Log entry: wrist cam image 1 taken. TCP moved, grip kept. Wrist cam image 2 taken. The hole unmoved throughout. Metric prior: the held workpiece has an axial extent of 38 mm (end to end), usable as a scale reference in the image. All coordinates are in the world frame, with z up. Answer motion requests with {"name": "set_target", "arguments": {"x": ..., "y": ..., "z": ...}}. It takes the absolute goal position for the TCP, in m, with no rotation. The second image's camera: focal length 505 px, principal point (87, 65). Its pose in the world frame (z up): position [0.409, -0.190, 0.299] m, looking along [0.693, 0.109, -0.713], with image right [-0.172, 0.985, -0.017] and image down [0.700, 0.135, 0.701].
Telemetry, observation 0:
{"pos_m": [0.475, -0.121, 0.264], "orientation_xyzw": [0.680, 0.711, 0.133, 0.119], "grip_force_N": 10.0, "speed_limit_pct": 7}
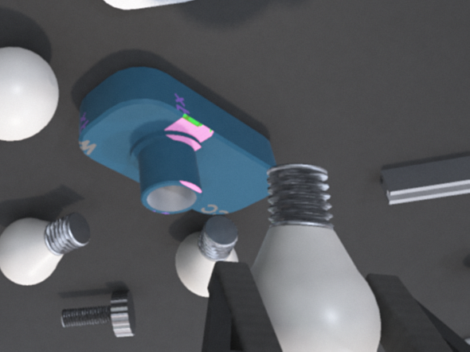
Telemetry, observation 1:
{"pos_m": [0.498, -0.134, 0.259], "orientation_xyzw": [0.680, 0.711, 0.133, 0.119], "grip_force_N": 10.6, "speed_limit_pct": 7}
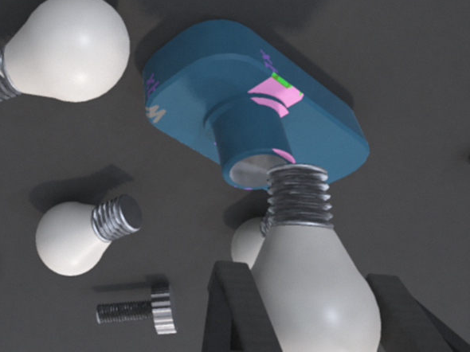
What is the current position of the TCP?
[0.498, -0.134, 0.259]
